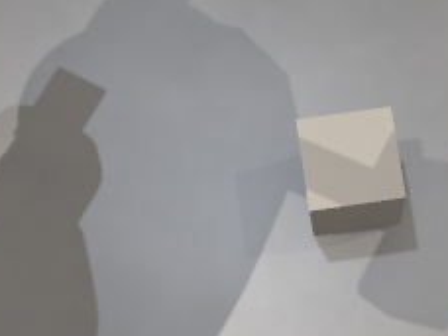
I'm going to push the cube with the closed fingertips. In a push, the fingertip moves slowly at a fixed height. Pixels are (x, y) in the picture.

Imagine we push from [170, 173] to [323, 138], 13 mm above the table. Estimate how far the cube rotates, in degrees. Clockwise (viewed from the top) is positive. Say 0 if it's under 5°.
36
